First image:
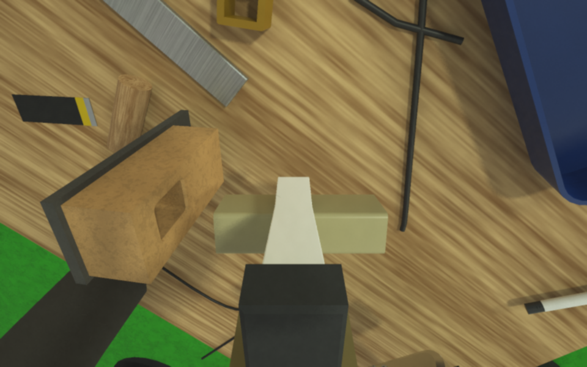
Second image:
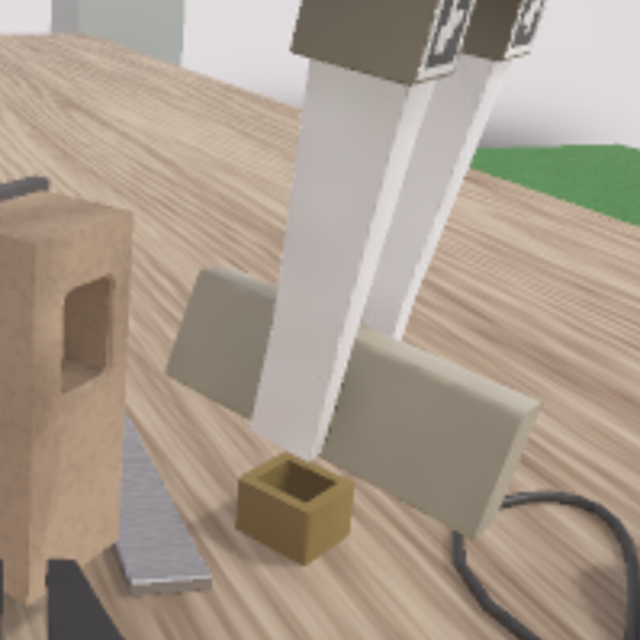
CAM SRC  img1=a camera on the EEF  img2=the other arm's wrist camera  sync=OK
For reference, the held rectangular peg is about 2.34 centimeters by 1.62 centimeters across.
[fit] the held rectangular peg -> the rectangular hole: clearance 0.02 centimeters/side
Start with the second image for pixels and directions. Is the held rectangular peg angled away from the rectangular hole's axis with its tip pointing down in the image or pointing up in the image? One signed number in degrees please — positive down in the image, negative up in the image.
-8
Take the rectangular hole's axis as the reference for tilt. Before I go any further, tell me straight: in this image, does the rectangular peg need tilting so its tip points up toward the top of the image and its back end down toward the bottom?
No
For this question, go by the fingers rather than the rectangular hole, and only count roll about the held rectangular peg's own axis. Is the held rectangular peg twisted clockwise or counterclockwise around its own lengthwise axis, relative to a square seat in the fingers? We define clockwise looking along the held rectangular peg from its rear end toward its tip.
Clockwise
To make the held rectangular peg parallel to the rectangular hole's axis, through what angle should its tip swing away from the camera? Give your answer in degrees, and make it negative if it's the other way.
4
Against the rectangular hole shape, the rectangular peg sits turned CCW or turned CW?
CW
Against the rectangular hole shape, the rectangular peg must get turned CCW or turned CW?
CCW
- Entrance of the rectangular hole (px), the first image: [173, 208]
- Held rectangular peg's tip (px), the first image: [221, 222]
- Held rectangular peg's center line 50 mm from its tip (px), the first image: [349, 222]
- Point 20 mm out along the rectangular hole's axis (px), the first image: [217, 213]
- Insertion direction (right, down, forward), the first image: [-0.99, -0.09, 0.14]
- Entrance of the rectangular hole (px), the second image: [88, 336]
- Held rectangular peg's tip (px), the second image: [199, 320]
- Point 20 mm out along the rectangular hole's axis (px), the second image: [164, 362]
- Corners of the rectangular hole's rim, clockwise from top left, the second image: [66, 295], [112, 276], [108, 373], [63, 397]
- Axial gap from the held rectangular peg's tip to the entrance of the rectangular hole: 25.8 mm
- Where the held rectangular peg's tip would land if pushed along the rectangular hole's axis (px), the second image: [99, 290]
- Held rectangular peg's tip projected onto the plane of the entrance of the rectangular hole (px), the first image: [159, 215]
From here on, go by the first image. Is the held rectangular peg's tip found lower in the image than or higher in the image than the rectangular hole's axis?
Lower
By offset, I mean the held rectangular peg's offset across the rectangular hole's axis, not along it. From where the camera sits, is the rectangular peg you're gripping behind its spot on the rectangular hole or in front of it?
In front
